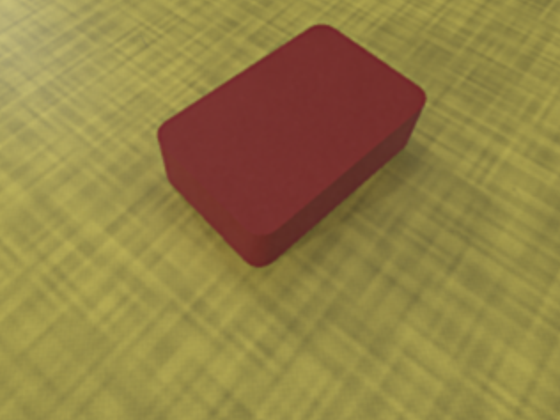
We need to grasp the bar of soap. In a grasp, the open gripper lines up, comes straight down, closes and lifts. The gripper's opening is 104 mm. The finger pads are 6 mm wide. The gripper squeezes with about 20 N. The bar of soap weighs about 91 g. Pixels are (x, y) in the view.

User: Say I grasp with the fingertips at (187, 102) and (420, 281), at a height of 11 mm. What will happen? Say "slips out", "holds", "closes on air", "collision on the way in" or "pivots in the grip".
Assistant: holds
